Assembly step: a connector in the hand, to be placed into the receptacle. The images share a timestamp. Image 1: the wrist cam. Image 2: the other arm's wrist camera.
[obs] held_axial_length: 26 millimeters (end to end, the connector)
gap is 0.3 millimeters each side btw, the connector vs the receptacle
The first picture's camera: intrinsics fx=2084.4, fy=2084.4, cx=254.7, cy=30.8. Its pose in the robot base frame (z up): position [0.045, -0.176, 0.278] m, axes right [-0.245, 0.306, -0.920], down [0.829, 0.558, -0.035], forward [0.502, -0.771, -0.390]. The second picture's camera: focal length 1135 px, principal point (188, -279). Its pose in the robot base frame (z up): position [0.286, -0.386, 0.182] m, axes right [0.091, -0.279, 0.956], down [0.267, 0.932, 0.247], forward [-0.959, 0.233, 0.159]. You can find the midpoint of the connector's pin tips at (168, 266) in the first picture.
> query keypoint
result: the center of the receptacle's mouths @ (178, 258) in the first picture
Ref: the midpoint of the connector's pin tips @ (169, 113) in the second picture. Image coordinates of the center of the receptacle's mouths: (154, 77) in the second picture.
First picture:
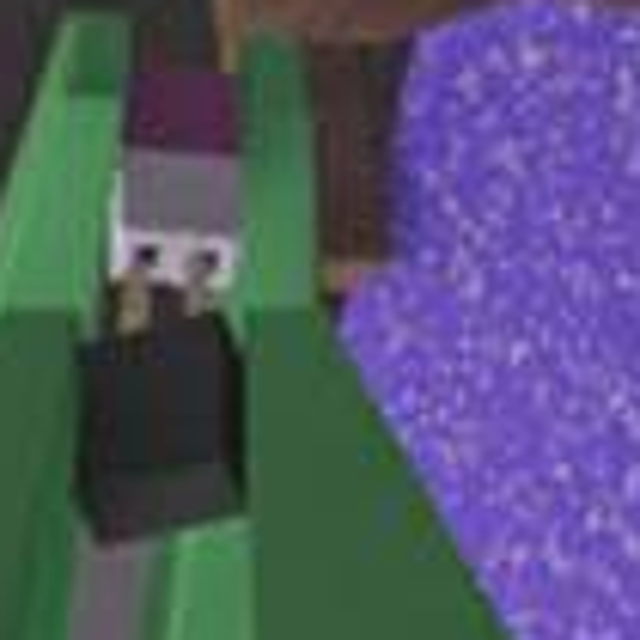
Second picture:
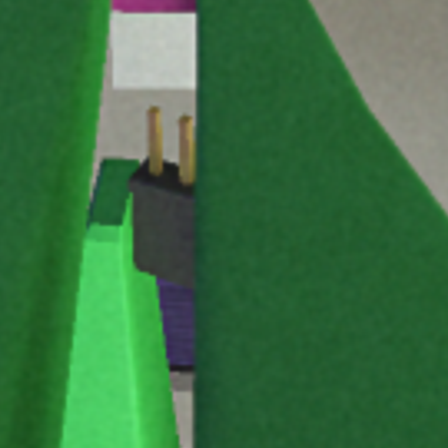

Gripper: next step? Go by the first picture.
Roll the connector 26° clockwise, as seen from its tail end. Shift the connector 0.8 mm right and 7.5 mm farther from the camera. Then slide it straight in.

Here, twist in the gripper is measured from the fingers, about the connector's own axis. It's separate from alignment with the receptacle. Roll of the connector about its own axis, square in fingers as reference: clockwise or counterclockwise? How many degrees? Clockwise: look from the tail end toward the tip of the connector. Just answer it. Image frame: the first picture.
Counterclockwise, 17°

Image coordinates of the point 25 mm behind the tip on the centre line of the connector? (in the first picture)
(160, 490)

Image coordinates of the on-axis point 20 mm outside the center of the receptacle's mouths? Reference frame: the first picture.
(180, 418)

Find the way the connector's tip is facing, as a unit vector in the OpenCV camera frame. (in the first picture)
[-0.01, -0.52, 0.85]

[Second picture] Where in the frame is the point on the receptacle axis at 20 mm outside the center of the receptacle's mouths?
(155, 204)

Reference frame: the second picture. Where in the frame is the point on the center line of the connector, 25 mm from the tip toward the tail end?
(174, 260)

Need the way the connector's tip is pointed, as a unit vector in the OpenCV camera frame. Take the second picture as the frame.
[-0.03, -0.96, -0.27]

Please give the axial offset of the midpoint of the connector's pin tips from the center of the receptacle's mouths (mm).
10.7 mm

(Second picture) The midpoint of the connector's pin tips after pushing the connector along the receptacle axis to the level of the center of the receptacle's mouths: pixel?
(169, 47)

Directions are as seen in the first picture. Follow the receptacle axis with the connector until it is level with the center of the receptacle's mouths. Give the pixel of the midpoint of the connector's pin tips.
(168, 186)
